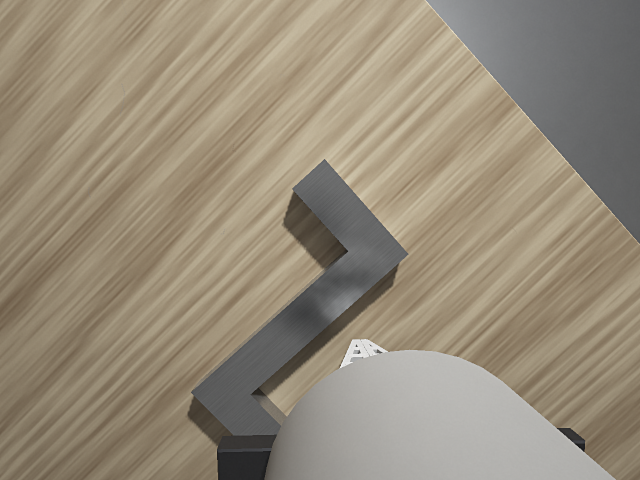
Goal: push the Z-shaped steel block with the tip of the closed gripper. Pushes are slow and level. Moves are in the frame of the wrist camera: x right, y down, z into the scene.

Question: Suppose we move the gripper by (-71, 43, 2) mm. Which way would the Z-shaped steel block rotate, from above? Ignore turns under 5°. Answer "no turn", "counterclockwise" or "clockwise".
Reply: clockwise
